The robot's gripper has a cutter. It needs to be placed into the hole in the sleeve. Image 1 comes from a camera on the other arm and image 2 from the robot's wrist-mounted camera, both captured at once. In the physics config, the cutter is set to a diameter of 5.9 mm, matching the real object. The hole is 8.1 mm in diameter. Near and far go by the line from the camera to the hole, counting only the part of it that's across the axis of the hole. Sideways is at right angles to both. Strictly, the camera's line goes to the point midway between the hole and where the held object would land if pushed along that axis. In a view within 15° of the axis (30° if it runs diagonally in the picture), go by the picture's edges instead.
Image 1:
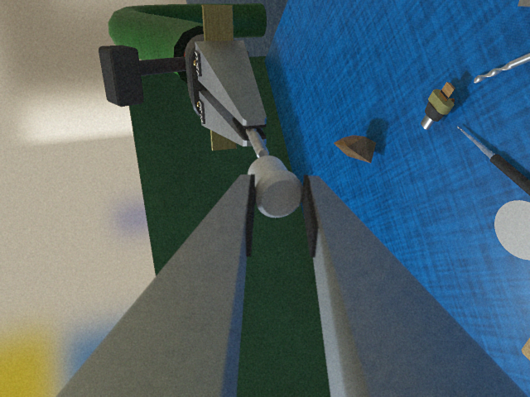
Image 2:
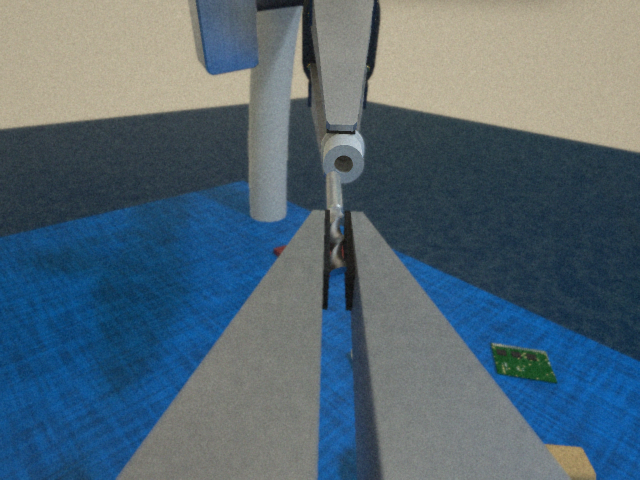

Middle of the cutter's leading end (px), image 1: (263, 154)
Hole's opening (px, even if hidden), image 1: (266, 173)
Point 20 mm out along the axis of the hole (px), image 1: (256, 156)
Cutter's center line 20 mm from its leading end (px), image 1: (256, 140)
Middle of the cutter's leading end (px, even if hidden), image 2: (332, 177)
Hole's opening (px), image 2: (343, 164)
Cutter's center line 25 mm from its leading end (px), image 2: (334, 208)
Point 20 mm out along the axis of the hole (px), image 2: (344, 183)
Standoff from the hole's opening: 11.2 mm
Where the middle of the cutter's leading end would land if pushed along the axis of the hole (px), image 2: (332, 167)
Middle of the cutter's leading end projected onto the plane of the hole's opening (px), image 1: (269, 164)
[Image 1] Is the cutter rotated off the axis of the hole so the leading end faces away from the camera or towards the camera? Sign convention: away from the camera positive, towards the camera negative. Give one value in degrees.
-3
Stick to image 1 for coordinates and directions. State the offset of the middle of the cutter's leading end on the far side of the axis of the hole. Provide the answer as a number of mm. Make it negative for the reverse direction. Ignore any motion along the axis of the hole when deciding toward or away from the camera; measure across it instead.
-3.3
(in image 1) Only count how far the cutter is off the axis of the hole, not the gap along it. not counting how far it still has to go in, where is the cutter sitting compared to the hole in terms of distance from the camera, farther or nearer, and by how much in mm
nearer, 3.3 mm
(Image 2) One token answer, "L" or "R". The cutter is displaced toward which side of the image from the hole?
L
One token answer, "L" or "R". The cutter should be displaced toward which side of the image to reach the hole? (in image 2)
R
